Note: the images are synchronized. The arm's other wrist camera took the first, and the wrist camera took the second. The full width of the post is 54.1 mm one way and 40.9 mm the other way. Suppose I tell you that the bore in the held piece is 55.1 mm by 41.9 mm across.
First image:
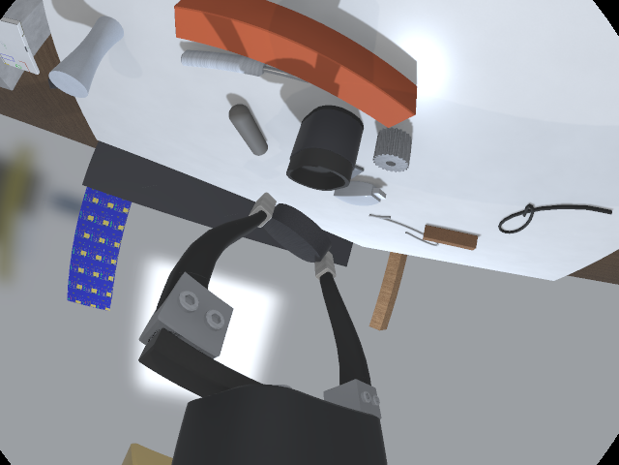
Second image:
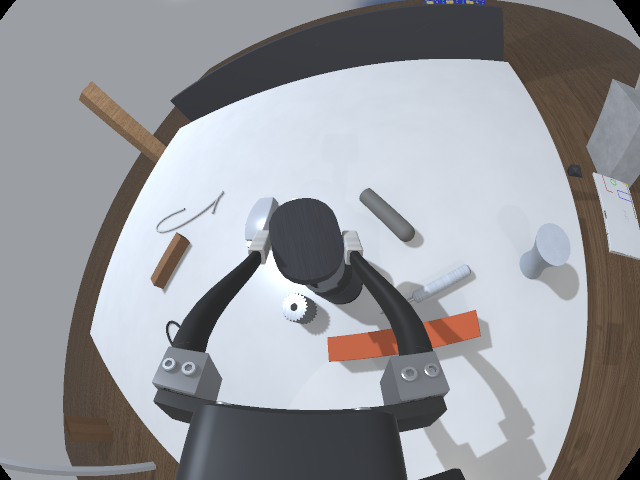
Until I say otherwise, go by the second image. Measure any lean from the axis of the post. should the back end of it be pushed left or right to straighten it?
left
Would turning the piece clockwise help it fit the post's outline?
Yes.
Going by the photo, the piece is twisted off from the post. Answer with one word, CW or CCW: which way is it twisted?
CCW
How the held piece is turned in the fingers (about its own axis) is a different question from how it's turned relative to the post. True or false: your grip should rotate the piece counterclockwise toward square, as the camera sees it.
False
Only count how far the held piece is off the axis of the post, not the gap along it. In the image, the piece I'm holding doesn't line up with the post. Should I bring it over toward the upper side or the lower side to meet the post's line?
upper
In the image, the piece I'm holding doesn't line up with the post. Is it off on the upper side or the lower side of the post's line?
lower
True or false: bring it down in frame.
False
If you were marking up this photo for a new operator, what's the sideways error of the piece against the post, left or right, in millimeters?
Right, 2.6 mm
